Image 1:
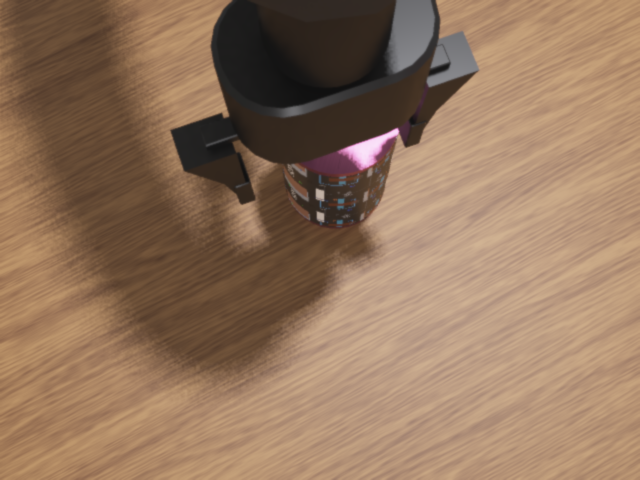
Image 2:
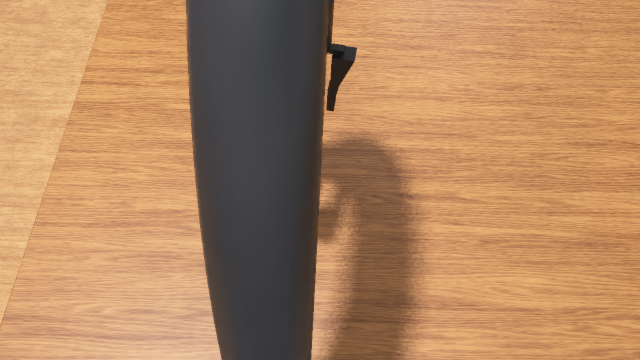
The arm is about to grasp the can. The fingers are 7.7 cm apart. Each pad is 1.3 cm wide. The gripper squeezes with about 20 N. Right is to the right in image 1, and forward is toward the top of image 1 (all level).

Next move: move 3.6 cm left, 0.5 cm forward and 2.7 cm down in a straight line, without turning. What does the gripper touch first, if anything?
The can
